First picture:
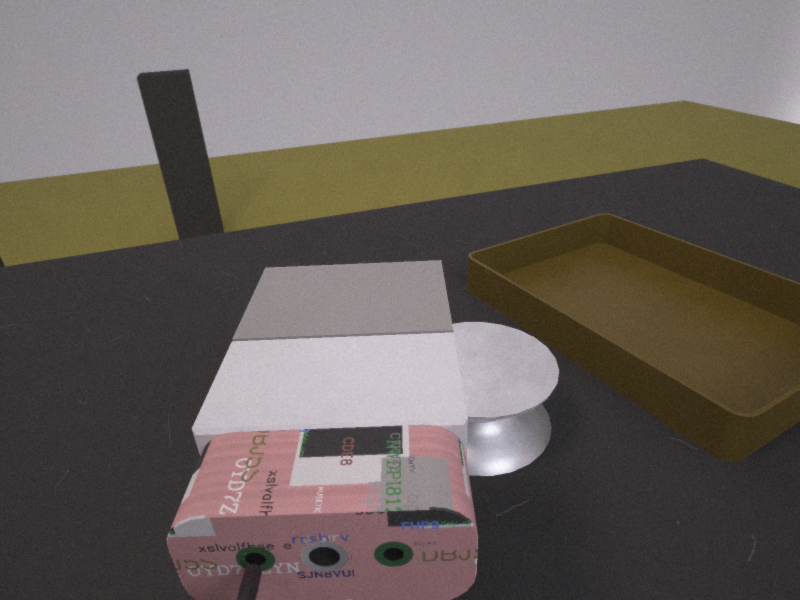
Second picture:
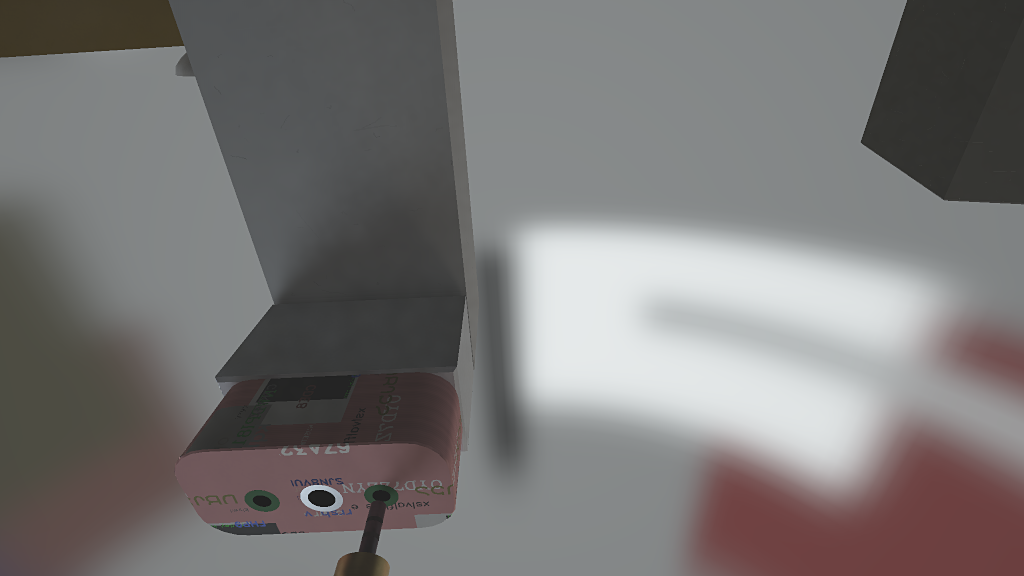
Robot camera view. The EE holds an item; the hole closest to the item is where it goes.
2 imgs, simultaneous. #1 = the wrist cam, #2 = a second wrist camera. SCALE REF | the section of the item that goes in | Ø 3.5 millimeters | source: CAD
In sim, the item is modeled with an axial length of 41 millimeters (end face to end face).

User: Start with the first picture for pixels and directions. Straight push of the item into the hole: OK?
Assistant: Yes. It's lined up and straight, so guide it straight in.
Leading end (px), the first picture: (254, 567)
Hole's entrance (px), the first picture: (255, 559)
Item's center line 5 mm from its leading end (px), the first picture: (248, 592)
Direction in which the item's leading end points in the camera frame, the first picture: [0.00, -0.50, 0.87]
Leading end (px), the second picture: (379, 503)
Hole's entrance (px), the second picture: (381, 495)
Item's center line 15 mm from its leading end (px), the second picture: (362, 572)
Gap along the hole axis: 2 mm
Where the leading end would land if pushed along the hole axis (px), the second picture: (380, 496)
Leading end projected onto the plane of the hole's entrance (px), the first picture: (256, 558)
